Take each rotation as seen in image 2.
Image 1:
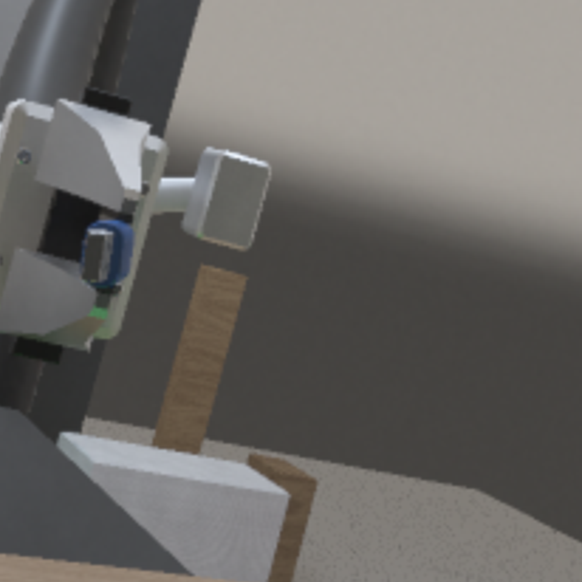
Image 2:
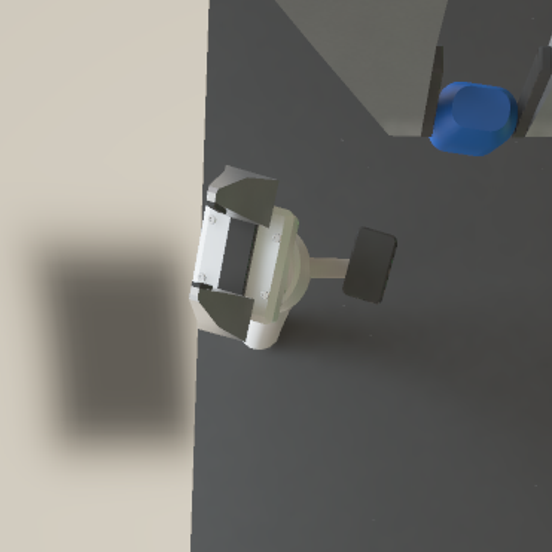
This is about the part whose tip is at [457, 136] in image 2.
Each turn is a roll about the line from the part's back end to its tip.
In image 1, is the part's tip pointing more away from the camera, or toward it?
toward
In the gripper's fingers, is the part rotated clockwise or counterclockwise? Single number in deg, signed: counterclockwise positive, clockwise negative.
-7
